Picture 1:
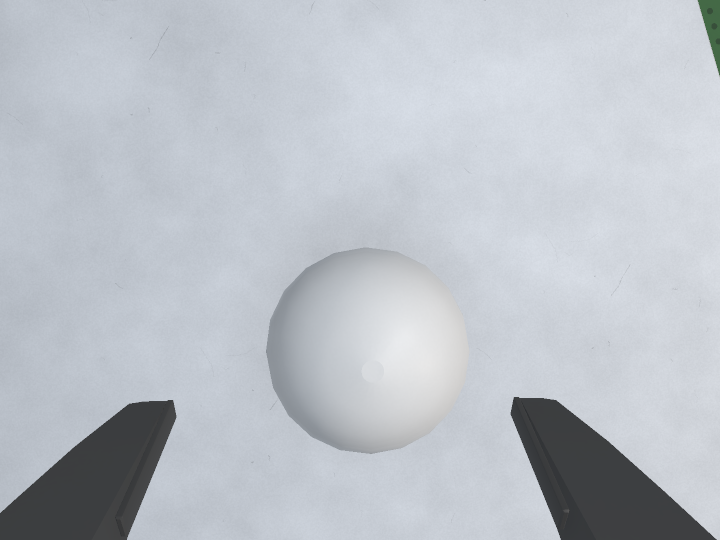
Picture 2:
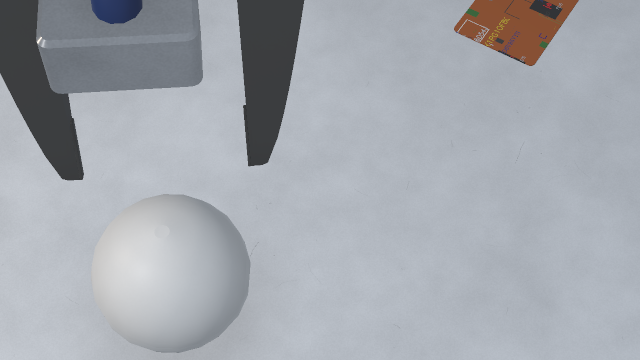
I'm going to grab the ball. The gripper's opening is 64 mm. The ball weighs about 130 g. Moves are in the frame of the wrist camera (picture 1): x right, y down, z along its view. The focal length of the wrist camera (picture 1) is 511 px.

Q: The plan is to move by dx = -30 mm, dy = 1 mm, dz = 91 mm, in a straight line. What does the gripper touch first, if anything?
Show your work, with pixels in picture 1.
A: Path of the gripper's tip: [345, 406] to [270, 341]
Height above the table: 129 mm to 37 mm
After 59 mm, a finger hits the ball at [396, 362].
Answer: The ball

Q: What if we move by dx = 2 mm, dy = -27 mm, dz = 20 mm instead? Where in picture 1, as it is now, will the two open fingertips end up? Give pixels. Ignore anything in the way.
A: [214, 265] and [494, 265]

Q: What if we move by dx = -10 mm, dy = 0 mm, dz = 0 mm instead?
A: [119, 408] and [457, 405]
